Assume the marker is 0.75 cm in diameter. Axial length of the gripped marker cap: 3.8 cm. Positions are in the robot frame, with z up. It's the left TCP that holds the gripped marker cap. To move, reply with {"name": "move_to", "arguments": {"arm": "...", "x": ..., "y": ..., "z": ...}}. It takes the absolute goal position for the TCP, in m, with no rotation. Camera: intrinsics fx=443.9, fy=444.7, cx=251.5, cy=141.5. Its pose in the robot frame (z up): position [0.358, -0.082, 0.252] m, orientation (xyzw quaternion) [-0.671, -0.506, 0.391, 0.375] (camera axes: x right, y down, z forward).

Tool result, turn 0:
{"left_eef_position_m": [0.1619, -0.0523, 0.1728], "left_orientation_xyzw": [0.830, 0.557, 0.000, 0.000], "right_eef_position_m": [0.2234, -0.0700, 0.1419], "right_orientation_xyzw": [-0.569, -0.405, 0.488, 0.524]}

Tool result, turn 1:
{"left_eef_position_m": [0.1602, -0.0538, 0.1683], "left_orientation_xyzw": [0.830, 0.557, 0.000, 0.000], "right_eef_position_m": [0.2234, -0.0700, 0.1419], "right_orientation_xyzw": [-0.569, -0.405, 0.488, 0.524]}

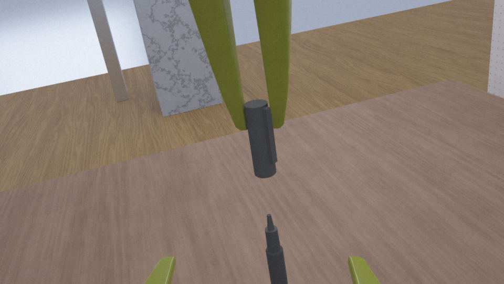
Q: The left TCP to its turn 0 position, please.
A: {"name": "move_to", "arguments": {"arm": "left", "x": 0.1619, "y": -0.0523, "z": 0.1728}}
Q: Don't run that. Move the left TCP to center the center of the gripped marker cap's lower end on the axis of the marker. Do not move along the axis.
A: {"name": "move_to", "arguments": {"arm": "left", "x": 0.1646, "y": -0.0560, "z": 0.1683}}
